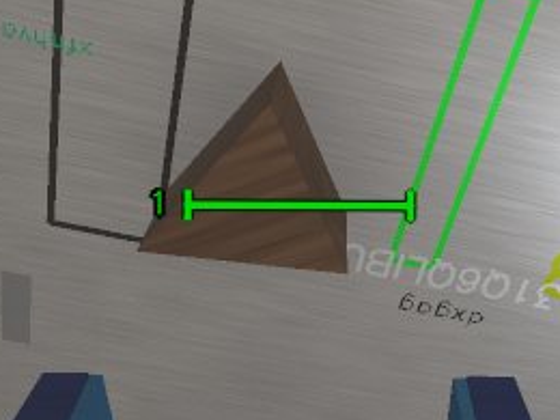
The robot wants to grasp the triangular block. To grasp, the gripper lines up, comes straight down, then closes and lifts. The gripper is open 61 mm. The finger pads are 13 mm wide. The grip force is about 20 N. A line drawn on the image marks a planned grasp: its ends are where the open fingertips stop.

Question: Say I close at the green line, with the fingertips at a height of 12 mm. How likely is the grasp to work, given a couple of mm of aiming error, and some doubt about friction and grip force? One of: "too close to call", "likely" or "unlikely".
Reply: unlikely
